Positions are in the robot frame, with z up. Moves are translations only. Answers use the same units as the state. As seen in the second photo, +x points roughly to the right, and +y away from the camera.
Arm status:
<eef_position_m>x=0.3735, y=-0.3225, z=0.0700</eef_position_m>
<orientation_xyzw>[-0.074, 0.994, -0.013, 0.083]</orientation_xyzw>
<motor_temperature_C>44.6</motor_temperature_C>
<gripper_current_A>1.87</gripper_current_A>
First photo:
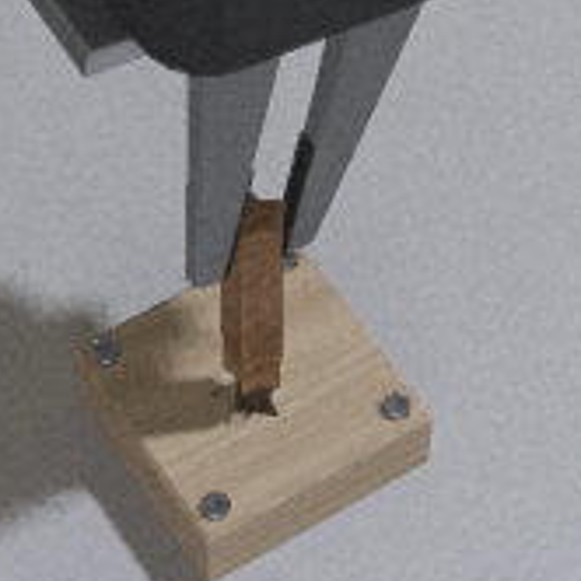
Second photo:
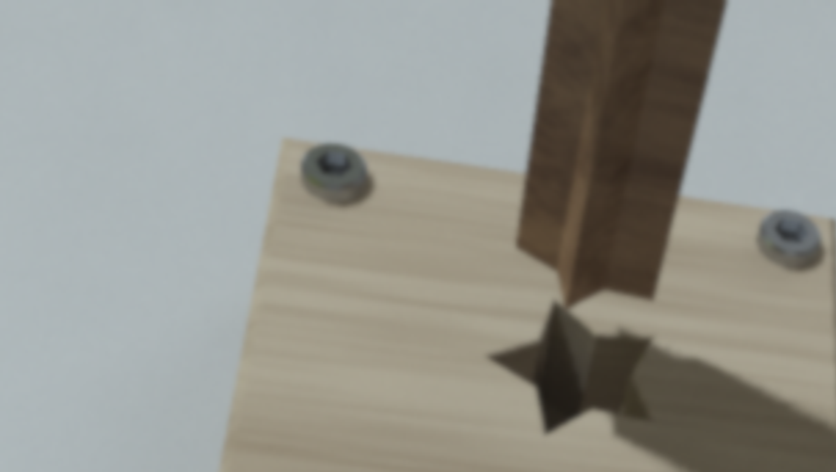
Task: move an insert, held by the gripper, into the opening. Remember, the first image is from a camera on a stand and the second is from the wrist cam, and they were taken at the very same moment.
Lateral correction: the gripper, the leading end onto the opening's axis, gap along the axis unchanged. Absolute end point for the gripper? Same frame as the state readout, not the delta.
x=0.3743, y=-0.3245, z=0.0700
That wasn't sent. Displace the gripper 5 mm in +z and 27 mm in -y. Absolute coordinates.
x=0.3735, y=-0.3495, z=0.0750
